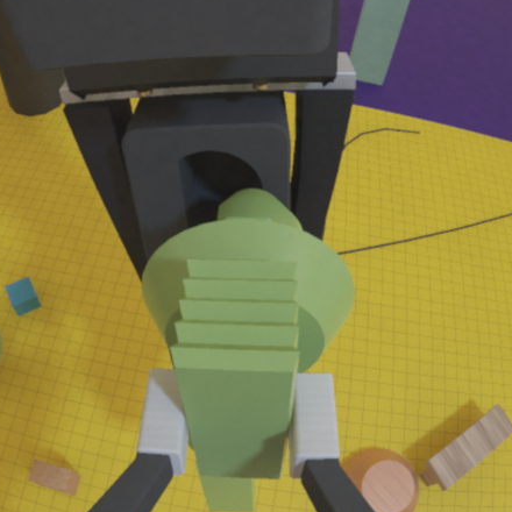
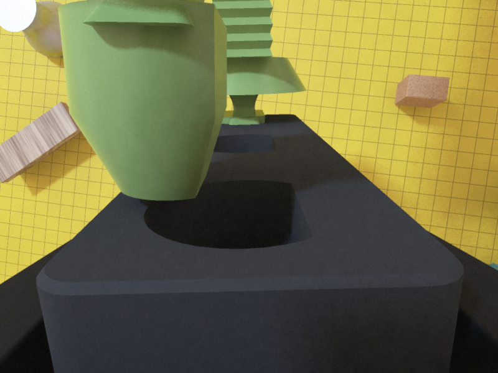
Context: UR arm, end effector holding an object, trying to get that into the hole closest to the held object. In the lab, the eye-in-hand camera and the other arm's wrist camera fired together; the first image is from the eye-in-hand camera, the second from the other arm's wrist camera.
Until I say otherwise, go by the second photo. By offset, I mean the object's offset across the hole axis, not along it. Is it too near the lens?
No
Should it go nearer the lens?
Yes
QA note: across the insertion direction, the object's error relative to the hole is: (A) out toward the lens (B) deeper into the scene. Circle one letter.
B
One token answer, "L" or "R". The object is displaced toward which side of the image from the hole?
L
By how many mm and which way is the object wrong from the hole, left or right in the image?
11.9 mm left
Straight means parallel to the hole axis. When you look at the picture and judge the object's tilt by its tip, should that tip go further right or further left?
The tip should go further right.
